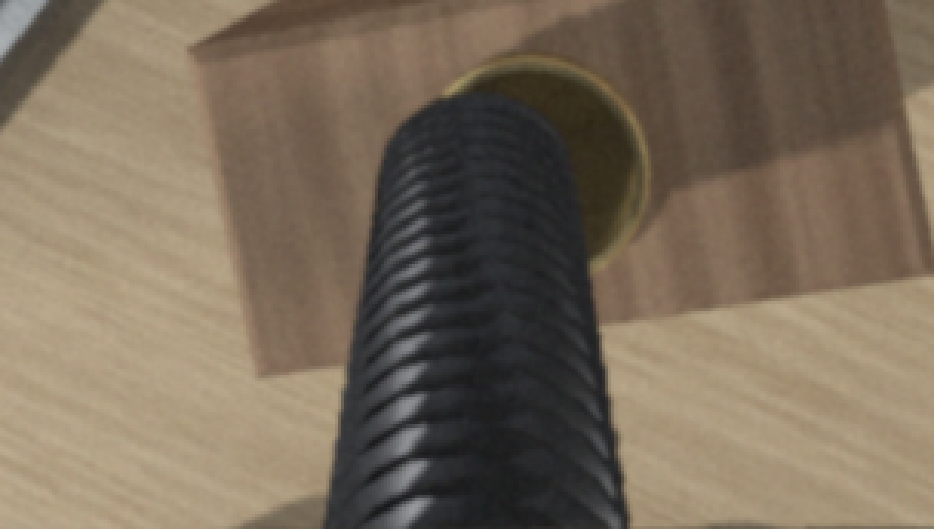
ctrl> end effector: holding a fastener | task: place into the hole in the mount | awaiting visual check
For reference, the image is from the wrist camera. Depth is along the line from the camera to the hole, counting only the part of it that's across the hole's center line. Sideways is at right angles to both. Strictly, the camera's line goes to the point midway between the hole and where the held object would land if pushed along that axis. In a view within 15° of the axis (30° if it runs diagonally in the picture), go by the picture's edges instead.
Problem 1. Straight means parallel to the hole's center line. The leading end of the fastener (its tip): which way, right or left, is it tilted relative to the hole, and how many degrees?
Left, 11°
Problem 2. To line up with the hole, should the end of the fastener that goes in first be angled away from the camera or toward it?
away
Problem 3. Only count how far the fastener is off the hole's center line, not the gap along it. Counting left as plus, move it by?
-5.0 mm
